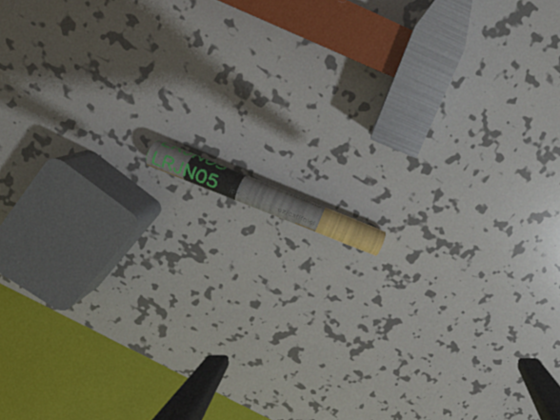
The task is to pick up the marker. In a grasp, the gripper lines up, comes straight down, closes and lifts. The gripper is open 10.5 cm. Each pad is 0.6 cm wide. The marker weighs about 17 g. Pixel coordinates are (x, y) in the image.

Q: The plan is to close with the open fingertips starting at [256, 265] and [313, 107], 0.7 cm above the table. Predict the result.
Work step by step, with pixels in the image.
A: Way in: clear.
The fingers overlap it by 0.9 cm from their tips.
Width at the pads: 1.5 cm
Once gripped, the pads press on it head-on.
Weight: about 17 g
Center of mass: [273, 200], 0.3 cm horizontally from the middle of where it's gripped
The pads can hold that.
Answer: It's held firmly, and lifts cleanly.
